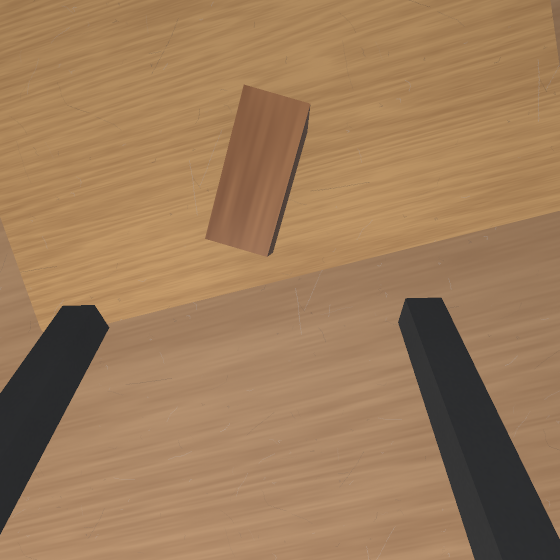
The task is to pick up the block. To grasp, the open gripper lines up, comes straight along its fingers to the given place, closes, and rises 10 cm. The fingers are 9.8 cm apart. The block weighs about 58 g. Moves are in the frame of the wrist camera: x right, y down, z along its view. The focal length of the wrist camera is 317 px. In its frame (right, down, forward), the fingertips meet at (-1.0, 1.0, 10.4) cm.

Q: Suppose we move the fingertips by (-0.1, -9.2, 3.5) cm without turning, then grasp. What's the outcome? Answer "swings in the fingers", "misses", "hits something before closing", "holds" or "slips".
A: misses

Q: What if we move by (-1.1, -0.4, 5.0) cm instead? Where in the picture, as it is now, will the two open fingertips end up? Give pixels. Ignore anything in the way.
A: (137, 295) and (338, 290)

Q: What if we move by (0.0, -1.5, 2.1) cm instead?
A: (133, 272) and (379, 265)

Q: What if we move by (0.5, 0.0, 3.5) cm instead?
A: (157, 305) and (380, 300)

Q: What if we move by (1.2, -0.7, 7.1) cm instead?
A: (195, 287) and (373, 283)

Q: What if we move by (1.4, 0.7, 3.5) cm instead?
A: (177, 322) and (401, 318)

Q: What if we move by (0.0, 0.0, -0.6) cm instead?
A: (94, 316) and (407, 309)

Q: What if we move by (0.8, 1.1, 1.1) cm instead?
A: (143, 340) and (412, 336)
